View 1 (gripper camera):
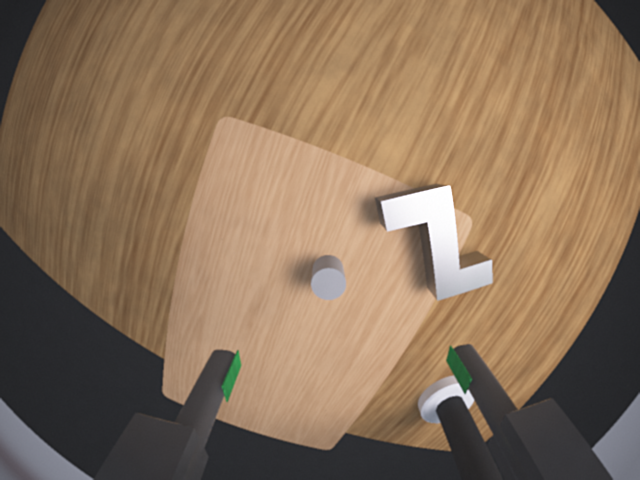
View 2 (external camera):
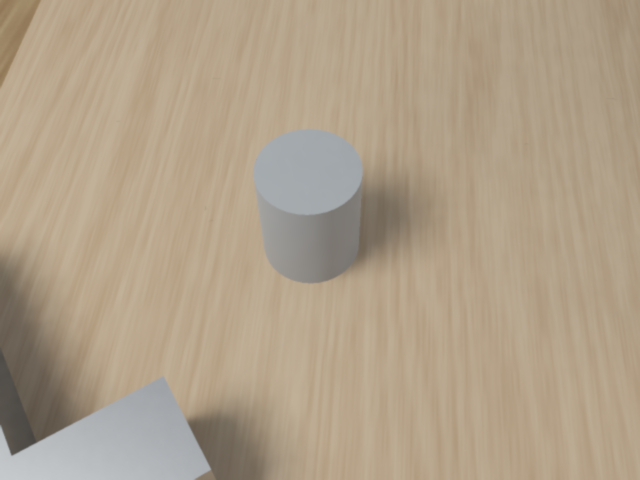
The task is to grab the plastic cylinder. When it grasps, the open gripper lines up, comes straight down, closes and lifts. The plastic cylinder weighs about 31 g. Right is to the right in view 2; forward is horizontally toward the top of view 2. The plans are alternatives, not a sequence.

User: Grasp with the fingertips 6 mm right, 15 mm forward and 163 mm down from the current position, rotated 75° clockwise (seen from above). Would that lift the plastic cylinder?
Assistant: Yes

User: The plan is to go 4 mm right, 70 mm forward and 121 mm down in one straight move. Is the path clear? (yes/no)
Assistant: yes

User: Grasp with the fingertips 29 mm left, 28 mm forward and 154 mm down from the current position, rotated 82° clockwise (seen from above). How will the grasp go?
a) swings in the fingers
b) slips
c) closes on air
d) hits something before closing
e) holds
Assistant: c

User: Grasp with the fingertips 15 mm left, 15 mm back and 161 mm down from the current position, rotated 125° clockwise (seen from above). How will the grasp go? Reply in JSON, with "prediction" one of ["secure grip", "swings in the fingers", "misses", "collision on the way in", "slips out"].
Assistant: {"prediction": "collision on the way in"}
